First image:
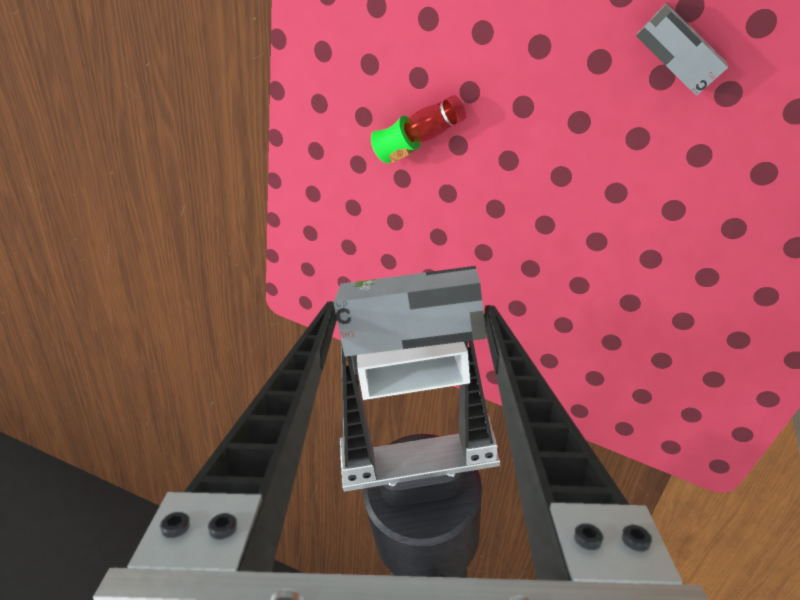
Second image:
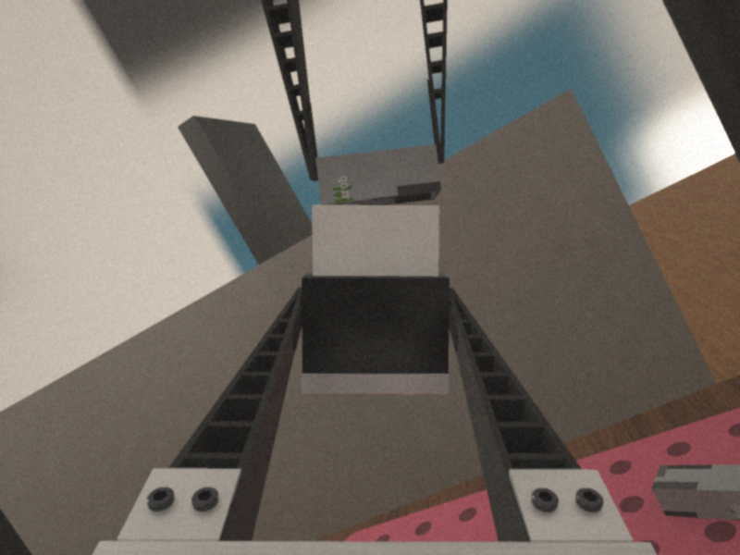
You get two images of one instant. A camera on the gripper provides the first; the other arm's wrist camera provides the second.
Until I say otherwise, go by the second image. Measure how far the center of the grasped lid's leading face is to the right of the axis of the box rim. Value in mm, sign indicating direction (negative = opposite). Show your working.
Leading end at (380, 202), box rim at (375, 206)
Gap along the axis ≈ 3.9 mm
Pushed straight on, it lands at (380, 211)
Its miss has a component of 4.9 px to the right
Scale that way ≈ 2.59 px/mm
Offset = 4.9 / 2.59 = 1.9 mm
Answer: 1.9

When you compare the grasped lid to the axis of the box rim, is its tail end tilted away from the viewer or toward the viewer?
away

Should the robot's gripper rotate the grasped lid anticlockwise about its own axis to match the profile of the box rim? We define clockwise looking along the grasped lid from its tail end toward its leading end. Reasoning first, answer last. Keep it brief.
Across its leading end, its midline runs from (323, 208) to (438, 195)
Matched to the box rim, that would run from (323, 209) to (438, 195)
So it's rolled about 2° anticlockwise
Answer: no

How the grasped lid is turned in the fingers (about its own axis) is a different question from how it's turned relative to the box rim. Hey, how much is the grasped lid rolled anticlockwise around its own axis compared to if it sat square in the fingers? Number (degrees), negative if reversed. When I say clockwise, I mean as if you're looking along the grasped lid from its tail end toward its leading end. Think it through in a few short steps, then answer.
Across its leading end, its midline runs from (323, 208) to (438, 195)
Square in the fingers, that would run from (324, 210) to (438, 193)
So it's rolled about 10° anticlockwise
Answer: 10

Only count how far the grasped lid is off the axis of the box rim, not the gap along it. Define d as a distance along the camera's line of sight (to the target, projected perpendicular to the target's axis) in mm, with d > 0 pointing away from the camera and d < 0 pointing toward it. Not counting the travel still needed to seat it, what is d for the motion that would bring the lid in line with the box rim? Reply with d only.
-34.7
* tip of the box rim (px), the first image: (414, 375)
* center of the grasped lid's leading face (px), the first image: (411, 300)
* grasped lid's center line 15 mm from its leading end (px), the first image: (410, 316)
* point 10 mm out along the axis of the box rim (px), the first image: (418, 390)
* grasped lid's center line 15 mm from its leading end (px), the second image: (376, 166)
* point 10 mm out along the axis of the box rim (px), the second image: (375, 177)
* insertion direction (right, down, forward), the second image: [0.00, 1.00, 0.07]
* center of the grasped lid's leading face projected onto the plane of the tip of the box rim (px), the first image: (410, 295)

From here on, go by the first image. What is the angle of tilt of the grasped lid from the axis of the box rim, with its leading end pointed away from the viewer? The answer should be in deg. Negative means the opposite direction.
6

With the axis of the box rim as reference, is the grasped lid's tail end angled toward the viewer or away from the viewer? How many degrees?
toward, 6°
